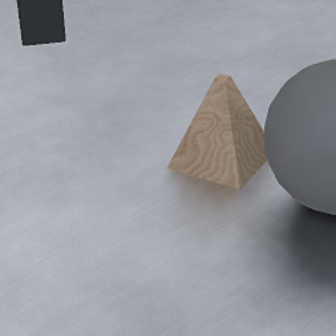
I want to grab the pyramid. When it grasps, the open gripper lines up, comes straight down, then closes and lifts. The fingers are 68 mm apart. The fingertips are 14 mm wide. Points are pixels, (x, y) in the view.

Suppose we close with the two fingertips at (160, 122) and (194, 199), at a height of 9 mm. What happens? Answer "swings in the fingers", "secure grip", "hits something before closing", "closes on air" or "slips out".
slips out
